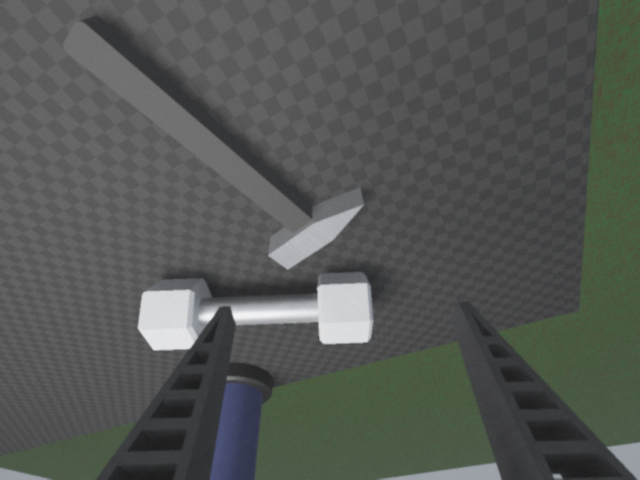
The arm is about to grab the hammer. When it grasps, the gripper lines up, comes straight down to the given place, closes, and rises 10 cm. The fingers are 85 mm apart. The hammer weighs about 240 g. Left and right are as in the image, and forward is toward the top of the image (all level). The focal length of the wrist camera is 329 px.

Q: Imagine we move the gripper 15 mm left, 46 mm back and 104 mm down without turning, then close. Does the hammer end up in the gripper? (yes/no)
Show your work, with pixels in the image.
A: Open fingertips: [249, 230] and [369, 228]
Their height above the table: 18 mm
Way in: clear.
The fingers overlap it by 3 mm from their tips.
Width at the pads: 35 mm
Once gripped, the pads press on it about 10° from head-on.
Weight: about 240 g
Center of mass: [300, 223], 15 mm horizontally from the middle of where it's gripped
The pads can hold that.
Answer: yes

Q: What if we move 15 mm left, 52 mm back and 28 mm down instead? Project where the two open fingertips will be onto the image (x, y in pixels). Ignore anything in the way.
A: [231, 328] and [385, 324]

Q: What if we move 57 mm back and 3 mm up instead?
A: [252, 388] and [424, 384]
